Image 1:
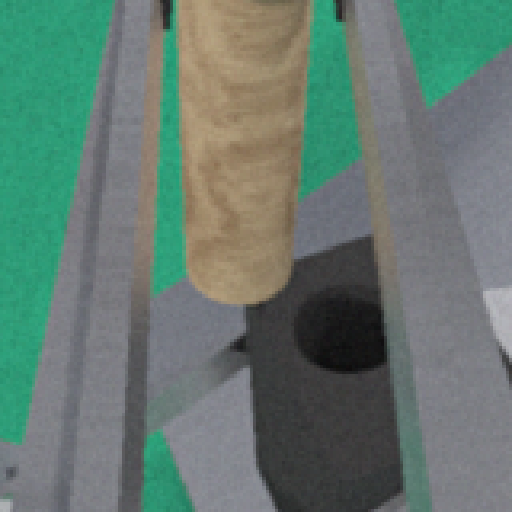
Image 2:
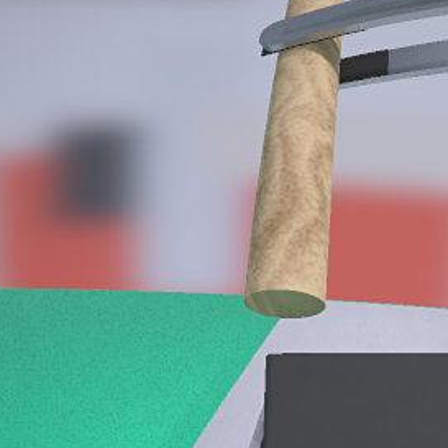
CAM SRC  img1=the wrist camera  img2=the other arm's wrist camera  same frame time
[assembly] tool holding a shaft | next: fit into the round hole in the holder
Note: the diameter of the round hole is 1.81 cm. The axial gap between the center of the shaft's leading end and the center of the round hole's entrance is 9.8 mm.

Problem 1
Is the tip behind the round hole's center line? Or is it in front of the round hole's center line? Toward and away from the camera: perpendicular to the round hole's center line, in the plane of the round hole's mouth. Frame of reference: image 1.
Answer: Behind
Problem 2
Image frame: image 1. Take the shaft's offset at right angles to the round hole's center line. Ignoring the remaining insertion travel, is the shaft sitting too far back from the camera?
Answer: Yes.
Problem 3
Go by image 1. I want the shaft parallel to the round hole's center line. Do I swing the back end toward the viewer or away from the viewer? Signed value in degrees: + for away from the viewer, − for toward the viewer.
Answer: 0
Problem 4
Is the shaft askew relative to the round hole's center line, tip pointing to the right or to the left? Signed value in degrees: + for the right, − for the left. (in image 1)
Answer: -3
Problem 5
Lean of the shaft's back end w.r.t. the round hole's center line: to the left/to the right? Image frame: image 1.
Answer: Right
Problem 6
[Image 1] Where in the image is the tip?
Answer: [239, 262]
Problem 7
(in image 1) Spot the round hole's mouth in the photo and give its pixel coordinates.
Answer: [348, 327]
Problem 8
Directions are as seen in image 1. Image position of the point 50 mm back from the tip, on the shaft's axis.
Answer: [244, 32]
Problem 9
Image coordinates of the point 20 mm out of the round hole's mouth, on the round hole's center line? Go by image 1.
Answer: [353, 258]
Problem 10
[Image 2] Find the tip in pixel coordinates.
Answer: [284, 305]
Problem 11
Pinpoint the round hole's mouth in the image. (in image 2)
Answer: [349, 364]
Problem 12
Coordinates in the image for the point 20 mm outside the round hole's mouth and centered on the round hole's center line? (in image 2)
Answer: [350, 280]
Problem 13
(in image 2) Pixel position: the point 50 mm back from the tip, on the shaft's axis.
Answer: [301, 116]
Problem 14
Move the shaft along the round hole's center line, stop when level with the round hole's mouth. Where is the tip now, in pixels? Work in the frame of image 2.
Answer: [282, 351]
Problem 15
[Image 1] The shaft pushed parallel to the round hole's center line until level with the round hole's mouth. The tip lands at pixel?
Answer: [241, 295]
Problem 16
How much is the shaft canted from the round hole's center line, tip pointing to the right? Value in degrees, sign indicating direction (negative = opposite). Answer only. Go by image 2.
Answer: -1
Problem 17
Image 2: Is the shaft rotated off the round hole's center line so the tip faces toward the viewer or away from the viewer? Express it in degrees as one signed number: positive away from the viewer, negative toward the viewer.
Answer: -3
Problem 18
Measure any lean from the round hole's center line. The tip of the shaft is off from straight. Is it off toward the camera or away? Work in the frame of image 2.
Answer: toward
